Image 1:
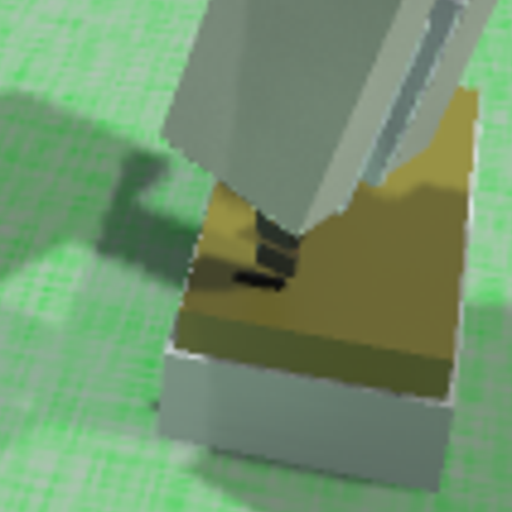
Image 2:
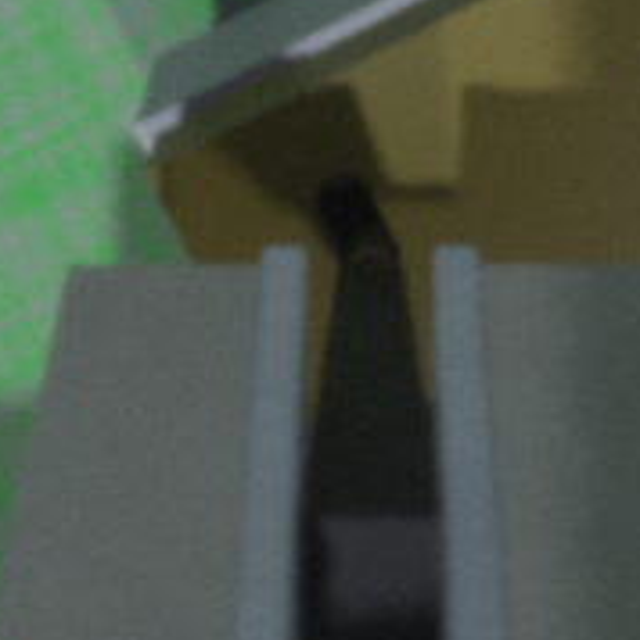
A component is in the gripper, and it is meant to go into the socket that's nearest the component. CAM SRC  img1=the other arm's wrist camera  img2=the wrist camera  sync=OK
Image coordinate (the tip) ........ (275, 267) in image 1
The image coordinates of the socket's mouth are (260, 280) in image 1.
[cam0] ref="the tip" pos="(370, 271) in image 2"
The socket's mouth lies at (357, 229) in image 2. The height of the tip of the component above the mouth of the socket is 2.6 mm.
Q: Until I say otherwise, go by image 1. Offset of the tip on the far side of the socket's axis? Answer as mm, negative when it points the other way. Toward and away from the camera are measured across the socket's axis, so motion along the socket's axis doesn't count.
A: 0

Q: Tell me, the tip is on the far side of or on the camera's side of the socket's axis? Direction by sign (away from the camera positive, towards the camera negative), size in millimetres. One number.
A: 0

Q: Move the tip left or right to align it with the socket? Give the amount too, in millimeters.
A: 2 mm left

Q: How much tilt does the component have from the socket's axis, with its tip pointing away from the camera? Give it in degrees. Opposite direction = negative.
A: 0

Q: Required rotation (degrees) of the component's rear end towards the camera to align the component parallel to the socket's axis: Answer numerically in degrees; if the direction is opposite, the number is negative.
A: 0

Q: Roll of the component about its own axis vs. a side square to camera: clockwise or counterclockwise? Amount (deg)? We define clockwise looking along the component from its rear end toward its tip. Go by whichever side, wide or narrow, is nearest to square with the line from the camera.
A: Can't tell exactly from this view: somewhere between 54° clockwise and 9° clockwise. A closer look or another angle would help.

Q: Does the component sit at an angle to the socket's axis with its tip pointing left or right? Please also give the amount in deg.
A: 0°

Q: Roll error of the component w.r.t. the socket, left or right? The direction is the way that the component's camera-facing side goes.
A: left

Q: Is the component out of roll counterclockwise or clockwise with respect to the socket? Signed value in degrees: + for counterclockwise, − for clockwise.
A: -27

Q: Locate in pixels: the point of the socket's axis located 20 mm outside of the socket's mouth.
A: (276, 157)

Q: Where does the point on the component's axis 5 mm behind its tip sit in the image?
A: (279, 237)

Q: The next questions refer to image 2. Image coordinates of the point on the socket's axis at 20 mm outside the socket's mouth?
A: (355, 383)

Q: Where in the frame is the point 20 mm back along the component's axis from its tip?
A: (370, 436)

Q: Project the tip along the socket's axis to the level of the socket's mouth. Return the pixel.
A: (370, 254)

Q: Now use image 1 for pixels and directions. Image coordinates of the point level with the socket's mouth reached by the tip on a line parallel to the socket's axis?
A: (273, 282)
